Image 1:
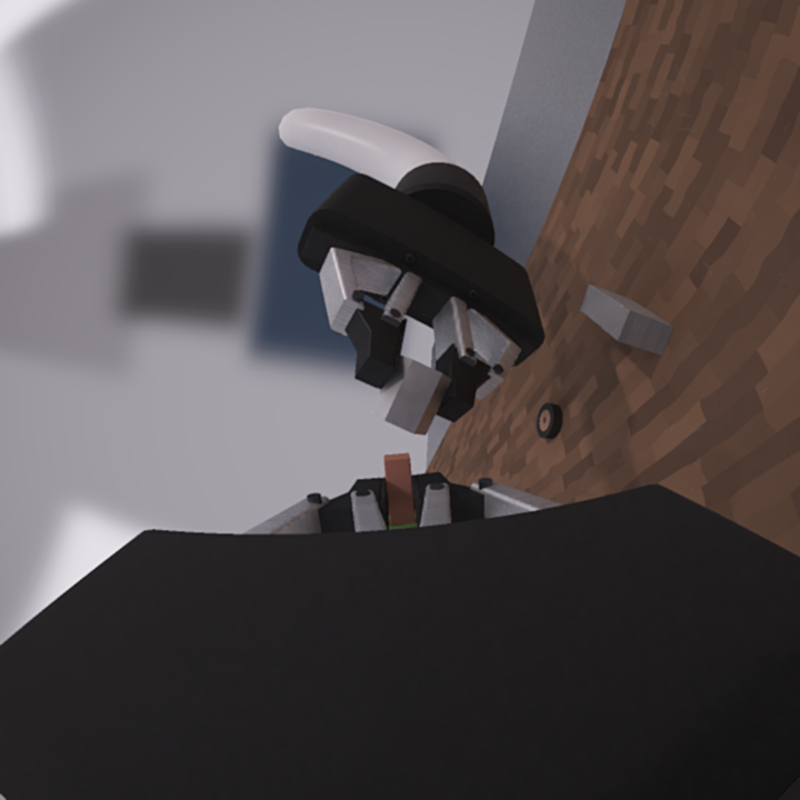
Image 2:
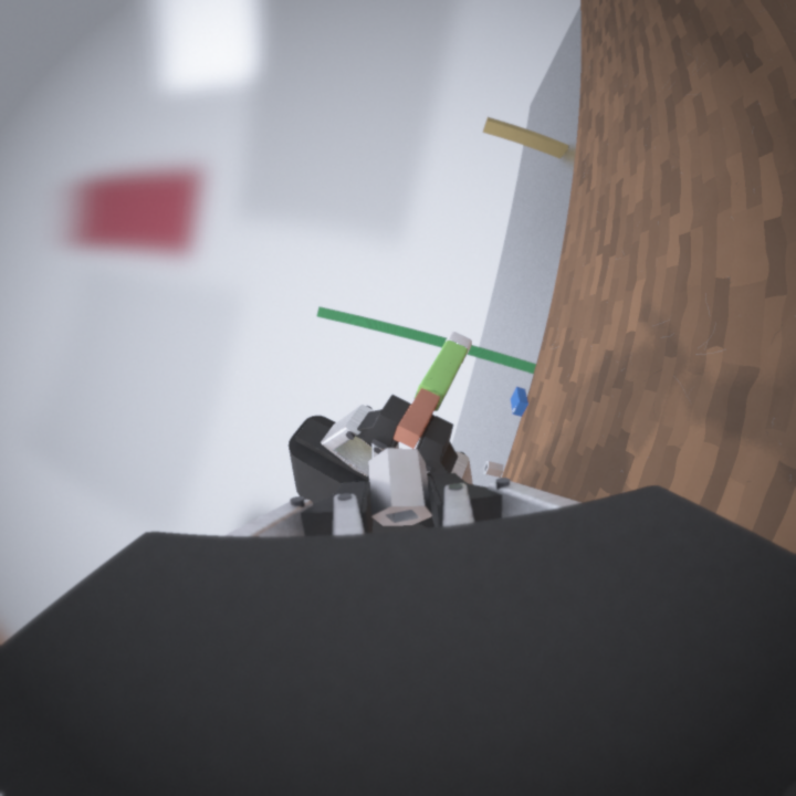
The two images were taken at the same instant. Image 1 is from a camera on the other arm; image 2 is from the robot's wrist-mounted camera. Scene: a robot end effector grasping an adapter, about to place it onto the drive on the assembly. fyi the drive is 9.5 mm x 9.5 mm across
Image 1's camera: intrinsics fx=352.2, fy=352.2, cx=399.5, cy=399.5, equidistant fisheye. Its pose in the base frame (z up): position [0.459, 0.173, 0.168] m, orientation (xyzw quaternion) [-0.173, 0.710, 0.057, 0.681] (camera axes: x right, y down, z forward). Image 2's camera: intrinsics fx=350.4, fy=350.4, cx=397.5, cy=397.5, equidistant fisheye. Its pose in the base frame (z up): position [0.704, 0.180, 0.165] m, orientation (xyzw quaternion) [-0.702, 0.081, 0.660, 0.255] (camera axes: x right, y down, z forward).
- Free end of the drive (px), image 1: (396, 456)
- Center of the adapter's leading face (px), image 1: (398, 423)
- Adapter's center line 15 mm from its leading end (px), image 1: (415, 385)
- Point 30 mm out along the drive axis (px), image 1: (389, 374)
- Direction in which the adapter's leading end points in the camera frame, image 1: [-0.42, 0.91, 0.06]
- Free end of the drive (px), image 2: (406, 437)
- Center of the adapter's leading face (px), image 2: (397, 461)
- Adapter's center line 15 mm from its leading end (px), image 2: (400, 497)
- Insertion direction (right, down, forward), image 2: [0.41, -0.62, 0.67]
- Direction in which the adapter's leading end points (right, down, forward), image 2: [-0.08, -0.76, 0.64]
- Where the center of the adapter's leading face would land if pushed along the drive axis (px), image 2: (409, 439)
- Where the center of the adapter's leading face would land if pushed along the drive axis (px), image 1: (401, 456)
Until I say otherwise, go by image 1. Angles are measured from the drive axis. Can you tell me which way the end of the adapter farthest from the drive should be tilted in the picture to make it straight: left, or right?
Left
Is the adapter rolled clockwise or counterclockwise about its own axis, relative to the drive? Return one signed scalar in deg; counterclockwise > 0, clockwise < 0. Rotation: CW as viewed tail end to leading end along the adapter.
30
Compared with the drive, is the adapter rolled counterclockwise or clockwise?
Counterclockwise
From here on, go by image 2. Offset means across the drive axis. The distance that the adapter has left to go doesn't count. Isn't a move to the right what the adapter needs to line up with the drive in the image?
No
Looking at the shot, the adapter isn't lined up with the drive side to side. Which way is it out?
Right
